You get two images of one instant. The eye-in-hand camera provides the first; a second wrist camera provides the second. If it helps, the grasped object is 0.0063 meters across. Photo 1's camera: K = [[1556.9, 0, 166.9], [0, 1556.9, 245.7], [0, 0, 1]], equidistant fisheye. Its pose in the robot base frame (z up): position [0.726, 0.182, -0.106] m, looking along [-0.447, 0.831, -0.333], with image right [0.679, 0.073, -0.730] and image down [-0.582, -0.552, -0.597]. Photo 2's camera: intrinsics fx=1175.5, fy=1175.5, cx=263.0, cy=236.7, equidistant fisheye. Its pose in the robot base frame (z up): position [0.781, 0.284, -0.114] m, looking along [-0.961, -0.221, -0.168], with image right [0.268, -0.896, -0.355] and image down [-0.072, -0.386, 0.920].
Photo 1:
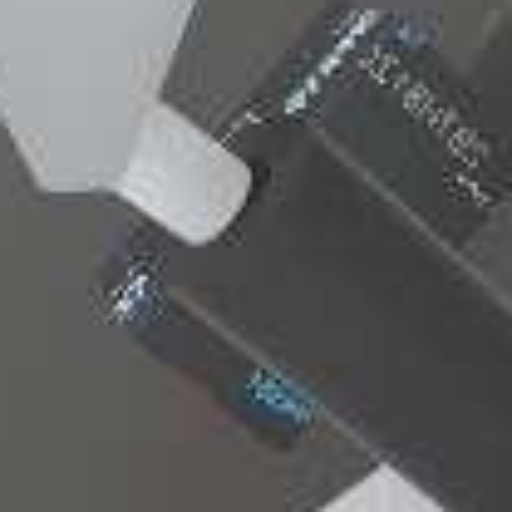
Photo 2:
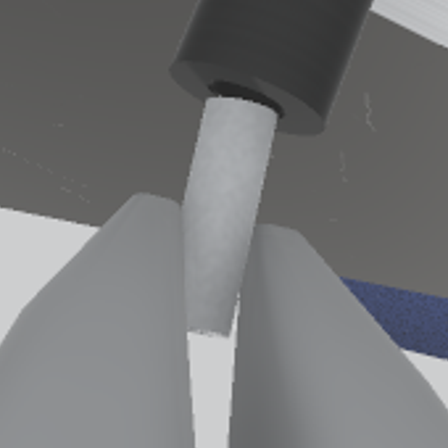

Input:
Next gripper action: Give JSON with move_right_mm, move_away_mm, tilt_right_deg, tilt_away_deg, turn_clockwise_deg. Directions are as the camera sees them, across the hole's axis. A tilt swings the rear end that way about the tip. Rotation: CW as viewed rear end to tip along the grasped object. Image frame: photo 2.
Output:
{"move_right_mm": 0.1, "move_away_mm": -0.9, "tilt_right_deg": -9, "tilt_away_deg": -1, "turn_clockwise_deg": 0}
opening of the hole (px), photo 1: (232, 200)
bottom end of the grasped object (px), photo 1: (215, 202)
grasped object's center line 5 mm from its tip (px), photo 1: (159, 162)
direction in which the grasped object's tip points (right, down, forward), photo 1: [0.73, 0.51, 0.46]
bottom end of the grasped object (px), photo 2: (242, 108)
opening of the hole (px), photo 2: (246, 99)
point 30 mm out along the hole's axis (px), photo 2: (116, 428)
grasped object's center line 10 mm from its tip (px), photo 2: (217, 220)
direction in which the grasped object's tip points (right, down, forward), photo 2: [0.21, -0.97, 0.14]
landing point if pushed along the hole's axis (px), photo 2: (244, 101)
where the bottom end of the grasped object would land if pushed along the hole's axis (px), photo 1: (223, 208)
